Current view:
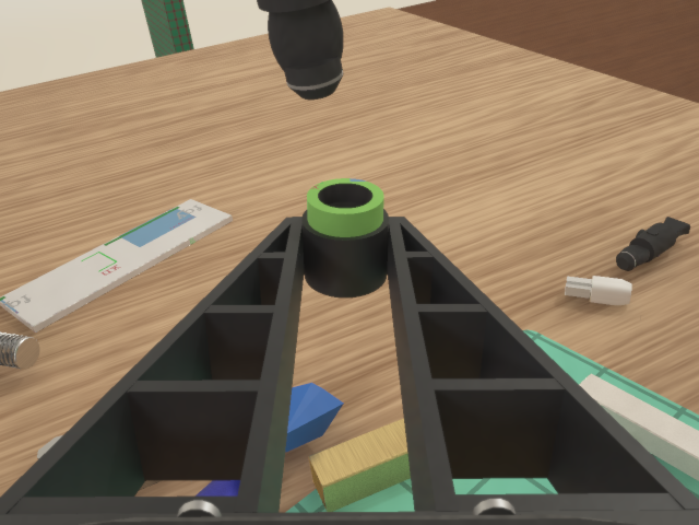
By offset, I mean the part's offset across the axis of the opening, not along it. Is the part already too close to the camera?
No
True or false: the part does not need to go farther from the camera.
True
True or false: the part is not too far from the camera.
False
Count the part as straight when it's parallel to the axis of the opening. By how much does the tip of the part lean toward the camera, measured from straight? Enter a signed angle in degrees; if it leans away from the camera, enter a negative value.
-5°
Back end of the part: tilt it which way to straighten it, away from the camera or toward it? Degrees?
Away from the camera, 5°
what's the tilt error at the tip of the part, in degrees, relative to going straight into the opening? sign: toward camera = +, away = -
-5°
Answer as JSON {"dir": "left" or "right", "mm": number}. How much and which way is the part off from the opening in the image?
{"dir": "left", "mm": 6.3}
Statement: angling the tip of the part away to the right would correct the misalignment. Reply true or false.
false
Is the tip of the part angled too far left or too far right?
Too far right
